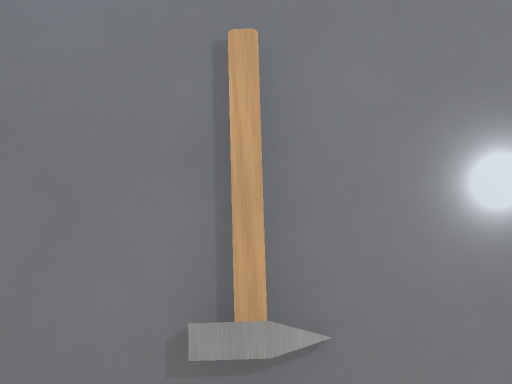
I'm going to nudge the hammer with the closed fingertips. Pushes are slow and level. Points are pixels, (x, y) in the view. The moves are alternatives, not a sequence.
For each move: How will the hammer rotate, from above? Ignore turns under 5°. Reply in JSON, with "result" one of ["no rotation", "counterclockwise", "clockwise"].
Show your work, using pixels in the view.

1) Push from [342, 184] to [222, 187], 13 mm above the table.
Center of mass: [246, 318]
Looking along the push, its line passes 79 mm right of the center of mass.
Pushing on the right turns it counterclockwise.
Answer: {"result": "counterclockwise"}

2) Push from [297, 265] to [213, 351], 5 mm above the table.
Center of mass: [246, 318]
The line of the push goes through the center of mass.
The fingertip meets that side 44° from head-on, so it slides along it, and the force ends up right of the center of mass.
That turns it counterclockwise.
Answer: {"result": "counterclockwise"}

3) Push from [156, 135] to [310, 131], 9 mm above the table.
Center of mass: [246, 318]
Looking along the push, its line passes 114 mm left of the center of mass.
Pushing on the left turns it clockwise.
Answer: {"result": "clockwise"}

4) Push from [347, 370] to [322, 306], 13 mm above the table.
Center of mass: [246, 318]
Looking along the push, its line passes 44 mm right of the center of mass.
Pushing on the right turns it counterclockwise.
Answer: {"result": "counterclockwise"}

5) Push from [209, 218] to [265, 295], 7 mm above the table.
Center of mass: [246, 318]
Looking along the push, its line passes 17 mm left of the center of mass.
Pushing on the left turns it clockwise.
Answer: {"result": "clockwise"}
